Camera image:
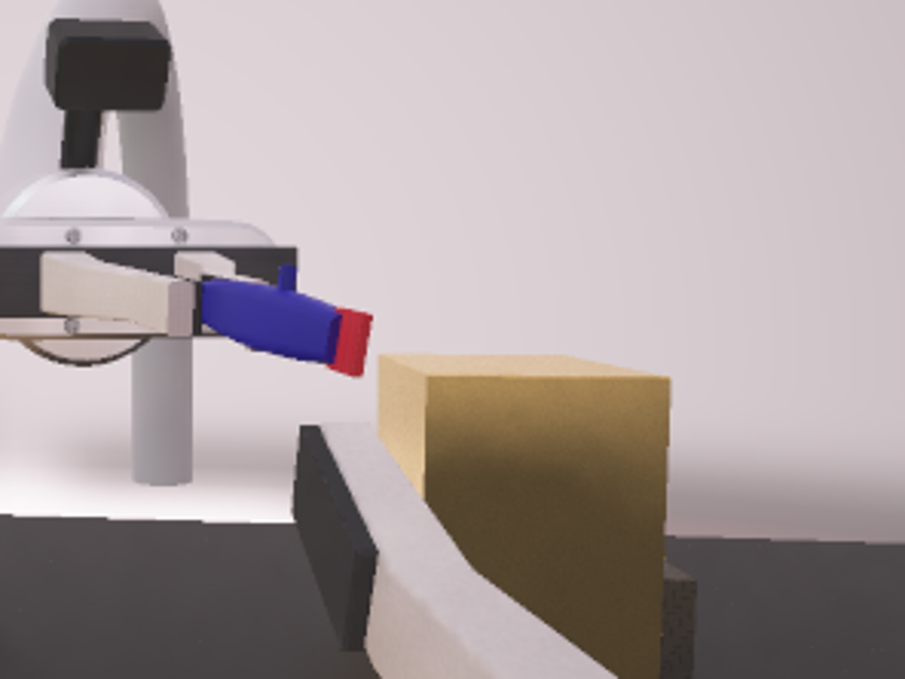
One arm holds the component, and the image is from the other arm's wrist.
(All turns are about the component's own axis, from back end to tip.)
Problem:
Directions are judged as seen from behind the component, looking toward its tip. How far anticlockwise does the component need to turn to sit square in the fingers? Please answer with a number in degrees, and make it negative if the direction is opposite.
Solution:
-7
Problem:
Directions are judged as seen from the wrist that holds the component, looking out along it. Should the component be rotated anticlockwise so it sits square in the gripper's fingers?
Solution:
no
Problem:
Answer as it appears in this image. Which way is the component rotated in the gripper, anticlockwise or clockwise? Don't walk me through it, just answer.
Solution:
clockwise
